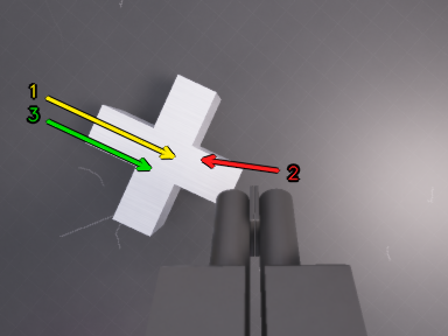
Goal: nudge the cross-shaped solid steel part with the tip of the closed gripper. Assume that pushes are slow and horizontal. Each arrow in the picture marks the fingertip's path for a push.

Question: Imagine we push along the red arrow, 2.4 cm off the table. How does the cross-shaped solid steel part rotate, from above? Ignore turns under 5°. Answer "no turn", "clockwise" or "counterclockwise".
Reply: no turn
